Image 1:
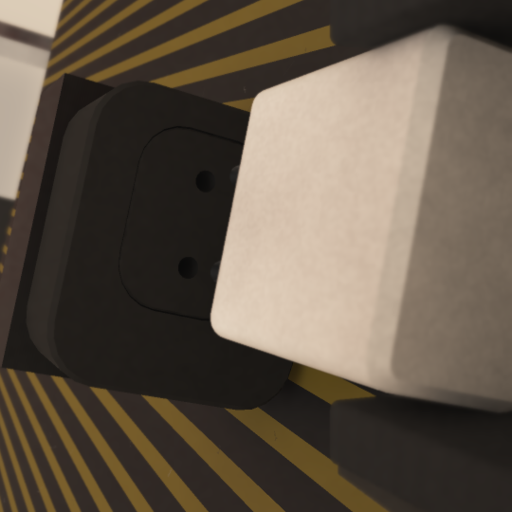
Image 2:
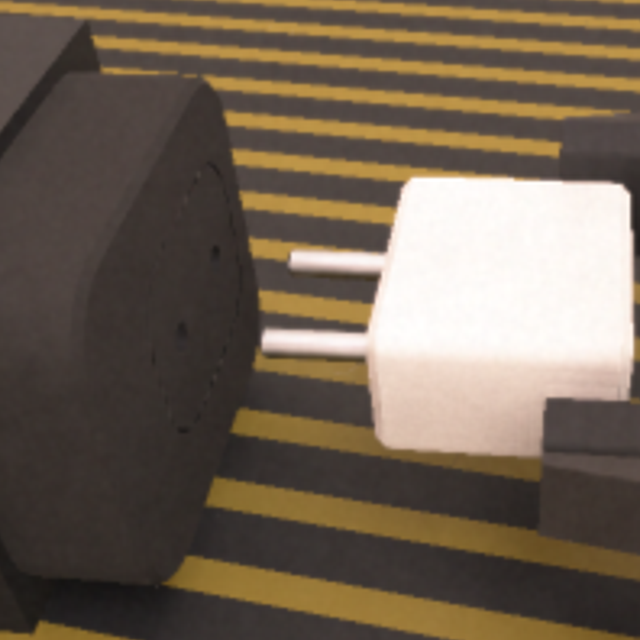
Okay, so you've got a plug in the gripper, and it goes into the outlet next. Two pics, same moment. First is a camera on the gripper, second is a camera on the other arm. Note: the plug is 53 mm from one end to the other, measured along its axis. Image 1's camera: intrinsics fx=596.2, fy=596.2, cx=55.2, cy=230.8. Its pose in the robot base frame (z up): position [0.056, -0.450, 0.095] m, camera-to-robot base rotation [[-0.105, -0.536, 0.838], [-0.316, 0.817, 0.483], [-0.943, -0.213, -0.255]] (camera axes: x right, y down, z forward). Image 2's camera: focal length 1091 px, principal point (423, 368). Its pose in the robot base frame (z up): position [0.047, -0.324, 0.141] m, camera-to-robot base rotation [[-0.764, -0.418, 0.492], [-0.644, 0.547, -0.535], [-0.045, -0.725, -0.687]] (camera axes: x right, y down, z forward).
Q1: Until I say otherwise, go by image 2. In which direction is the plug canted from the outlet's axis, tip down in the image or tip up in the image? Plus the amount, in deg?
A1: down, 0.1 degrees
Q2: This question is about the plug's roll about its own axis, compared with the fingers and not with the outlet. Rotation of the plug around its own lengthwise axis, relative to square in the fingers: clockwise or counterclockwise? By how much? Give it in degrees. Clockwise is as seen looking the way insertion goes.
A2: clockwise, 12.7 degrees
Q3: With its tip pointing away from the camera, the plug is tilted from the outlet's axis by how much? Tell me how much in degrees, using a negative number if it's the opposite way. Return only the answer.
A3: -0.1
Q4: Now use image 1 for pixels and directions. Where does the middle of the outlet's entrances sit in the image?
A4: (196, 224)
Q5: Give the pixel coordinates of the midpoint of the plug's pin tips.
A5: (228, 224)
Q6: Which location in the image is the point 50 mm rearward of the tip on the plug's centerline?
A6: (465, 222)
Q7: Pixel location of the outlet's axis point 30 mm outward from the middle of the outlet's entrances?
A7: (285, 224)
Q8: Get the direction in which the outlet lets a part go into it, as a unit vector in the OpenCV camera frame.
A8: [-0.26, -0.01, 0.97]
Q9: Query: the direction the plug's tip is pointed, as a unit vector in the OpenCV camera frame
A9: [-0.26, -0.01, 0.97]
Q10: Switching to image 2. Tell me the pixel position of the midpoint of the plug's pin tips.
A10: (277, 301)
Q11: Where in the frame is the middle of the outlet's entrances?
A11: (199, 296)
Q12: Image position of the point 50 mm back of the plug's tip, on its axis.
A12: (606, 317)
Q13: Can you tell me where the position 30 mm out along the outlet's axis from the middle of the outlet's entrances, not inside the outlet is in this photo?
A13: (390, 306)
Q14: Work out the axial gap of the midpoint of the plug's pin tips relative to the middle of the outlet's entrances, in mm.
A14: 12.3 mm
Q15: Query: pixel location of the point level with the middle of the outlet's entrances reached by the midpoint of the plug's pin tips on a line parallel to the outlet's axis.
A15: (199, 297)
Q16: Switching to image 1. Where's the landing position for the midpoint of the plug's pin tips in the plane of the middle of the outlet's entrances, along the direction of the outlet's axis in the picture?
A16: (197, 224)
